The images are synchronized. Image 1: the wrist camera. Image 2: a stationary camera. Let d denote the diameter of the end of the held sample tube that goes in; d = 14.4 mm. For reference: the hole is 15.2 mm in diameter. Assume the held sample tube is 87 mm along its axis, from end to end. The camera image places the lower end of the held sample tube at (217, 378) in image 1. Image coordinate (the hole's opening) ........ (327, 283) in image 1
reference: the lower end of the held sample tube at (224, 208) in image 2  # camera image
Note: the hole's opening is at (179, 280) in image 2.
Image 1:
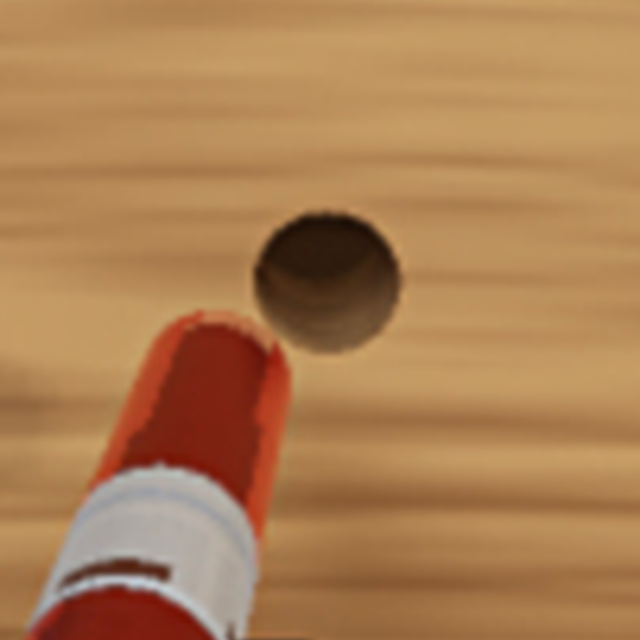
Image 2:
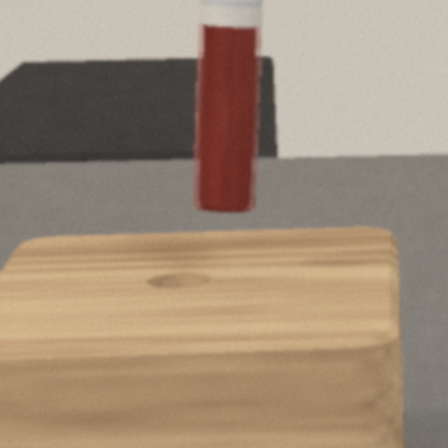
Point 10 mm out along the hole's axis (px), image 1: (330, 303)
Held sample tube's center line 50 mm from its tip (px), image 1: (150, 594)
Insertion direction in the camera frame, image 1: [0.00, -0.44, 0.90]
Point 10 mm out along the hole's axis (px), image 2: (176, 238)
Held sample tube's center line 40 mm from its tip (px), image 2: (230, 37)
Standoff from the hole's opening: 15.4 mm
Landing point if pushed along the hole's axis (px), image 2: (227, 272)
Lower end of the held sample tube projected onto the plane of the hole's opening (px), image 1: (219, 342)
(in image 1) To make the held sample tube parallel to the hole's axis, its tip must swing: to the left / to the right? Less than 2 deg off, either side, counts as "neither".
Left
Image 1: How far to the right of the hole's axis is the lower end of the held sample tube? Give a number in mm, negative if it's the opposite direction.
-11.0
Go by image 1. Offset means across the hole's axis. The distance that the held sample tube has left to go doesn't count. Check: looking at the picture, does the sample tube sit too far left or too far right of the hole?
Too far left
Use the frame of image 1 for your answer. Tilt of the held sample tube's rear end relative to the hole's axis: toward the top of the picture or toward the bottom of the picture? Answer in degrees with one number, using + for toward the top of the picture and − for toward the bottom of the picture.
-4
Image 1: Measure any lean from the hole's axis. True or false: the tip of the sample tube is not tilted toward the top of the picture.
False
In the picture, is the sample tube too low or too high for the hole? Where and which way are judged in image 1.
It's too low in the picture.
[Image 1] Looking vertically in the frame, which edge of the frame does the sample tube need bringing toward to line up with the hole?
The top edge
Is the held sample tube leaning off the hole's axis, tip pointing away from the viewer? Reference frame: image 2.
No
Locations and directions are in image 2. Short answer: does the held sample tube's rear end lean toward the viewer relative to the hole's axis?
No
